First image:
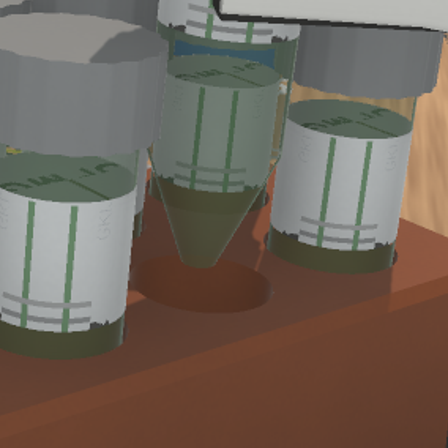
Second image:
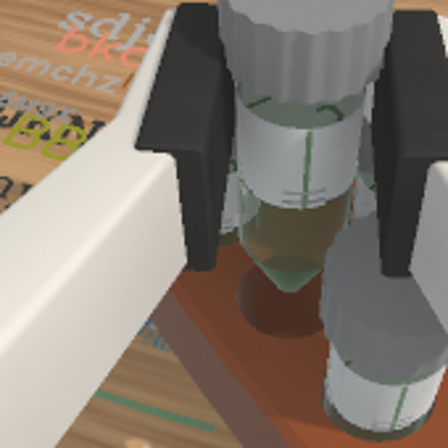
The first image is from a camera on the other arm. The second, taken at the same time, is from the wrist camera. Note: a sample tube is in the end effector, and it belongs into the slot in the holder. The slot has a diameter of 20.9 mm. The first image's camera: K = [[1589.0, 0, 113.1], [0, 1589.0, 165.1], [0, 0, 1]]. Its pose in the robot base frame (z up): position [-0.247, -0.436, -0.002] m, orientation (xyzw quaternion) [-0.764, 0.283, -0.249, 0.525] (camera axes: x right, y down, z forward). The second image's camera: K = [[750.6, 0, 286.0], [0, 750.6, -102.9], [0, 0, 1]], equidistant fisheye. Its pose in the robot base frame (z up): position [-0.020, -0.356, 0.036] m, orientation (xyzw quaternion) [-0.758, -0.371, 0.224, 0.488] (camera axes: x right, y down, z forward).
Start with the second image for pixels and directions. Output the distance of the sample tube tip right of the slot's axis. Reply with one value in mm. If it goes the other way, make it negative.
-0.1
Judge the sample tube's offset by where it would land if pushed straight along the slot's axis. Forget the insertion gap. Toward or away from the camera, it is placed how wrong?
Too far away from the camera
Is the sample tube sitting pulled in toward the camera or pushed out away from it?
Pushed out away from the camera, 0.8 mm.
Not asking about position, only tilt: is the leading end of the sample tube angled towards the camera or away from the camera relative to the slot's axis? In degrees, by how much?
Away, 1 degree
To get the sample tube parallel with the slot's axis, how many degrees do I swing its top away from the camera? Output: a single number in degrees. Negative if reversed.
+1
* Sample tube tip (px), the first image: [197, 261]
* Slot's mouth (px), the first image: [201, 282]
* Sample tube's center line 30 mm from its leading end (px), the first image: [223, 59]
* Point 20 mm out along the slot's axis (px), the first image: [215, 151]
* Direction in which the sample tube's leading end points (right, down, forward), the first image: [-0.10, 0.94, 0.31]
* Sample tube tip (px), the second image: [289, 282]
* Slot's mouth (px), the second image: [289, 295]
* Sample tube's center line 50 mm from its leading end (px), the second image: [300, 96]
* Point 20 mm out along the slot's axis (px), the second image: [291, 233]
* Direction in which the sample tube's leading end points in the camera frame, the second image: [-0.03, 0.90, 0.44]
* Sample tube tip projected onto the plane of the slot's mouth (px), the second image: [288, 292]
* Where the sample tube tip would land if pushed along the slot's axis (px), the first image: [195, 282]
